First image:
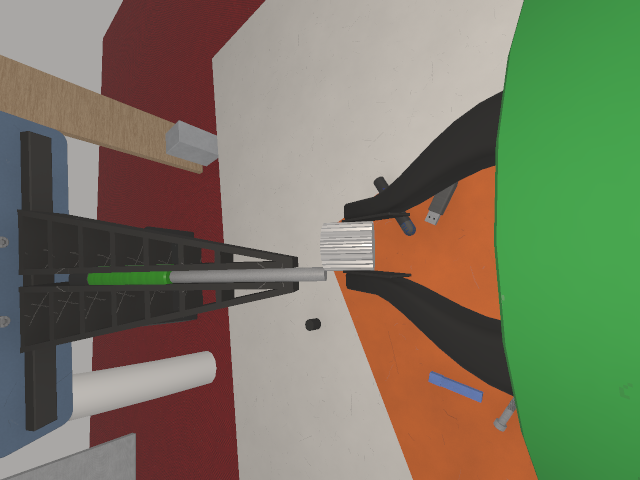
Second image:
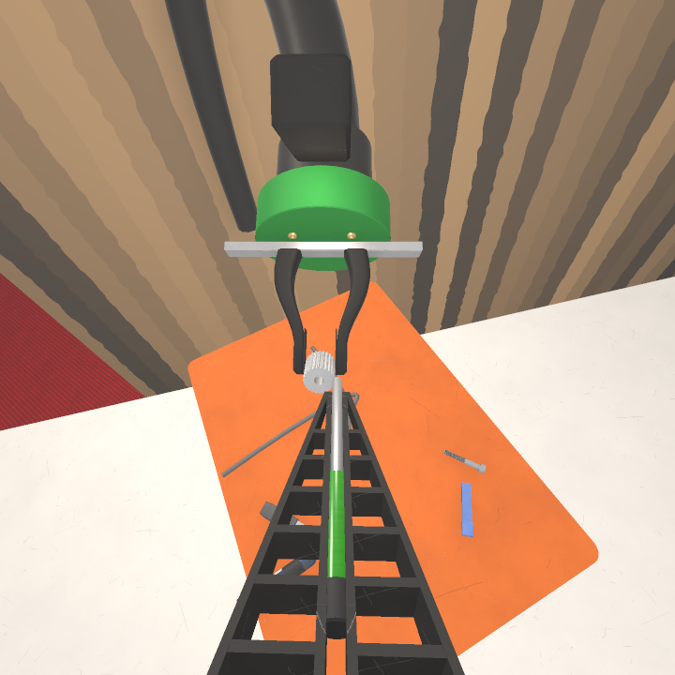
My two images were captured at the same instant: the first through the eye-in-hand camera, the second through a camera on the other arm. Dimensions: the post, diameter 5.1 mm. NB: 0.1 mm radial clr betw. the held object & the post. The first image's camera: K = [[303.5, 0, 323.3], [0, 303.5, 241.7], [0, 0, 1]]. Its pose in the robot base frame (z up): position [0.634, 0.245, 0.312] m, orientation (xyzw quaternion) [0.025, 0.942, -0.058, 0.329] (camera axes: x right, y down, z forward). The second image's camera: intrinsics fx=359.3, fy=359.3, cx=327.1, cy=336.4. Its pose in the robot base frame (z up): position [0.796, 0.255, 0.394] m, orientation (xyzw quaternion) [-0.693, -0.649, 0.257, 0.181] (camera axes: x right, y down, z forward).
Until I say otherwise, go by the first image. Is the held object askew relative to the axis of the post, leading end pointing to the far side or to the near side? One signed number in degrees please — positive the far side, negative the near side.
0

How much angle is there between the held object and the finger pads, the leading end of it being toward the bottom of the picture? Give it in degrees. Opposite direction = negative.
0

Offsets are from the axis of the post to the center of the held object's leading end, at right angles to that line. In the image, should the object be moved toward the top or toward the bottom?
Bottom
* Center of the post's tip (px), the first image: (325, 274)
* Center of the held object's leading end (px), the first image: (325, 246)
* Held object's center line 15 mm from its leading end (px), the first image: (367, 245)
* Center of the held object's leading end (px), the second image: (318, 380)
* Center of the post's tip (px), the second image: (337, 380)
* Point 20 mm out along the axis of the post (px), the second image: (337, 360)
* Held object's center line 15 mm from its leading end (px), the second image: (320, 365)
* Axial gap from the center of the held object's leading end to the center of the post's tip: 0 mm
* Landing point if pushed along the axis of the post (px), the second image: (318, 381)
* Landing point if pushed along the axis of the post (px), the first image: (324, 246)

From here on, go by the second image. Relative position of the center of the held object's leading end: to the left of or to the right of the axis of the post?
Left
